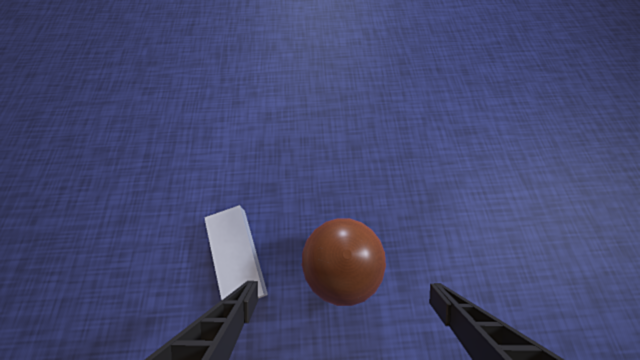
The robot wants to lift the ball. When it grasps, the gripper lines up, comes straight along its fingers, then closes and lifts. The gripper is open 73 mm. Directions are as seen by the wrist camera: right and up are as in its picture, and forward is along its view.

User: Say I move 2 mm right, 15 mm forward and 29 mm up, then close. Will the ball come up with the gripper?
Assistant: No

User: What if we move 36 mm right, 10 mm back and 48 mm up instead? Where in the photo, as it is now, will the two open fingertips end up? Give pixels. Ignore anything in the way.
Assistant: (343, 178) and (532, 180)

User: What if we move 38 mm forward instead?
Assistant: (274, 262) and (401, 264)

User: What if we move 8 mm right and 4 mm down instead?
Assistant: (277, 300) and (448, 303)

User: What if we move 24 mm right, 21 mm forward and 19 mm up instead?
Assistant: (315, 234) and (458, 236)

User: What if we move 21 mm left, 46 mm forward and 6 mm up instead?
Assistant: (241, 248) and (361, 249)
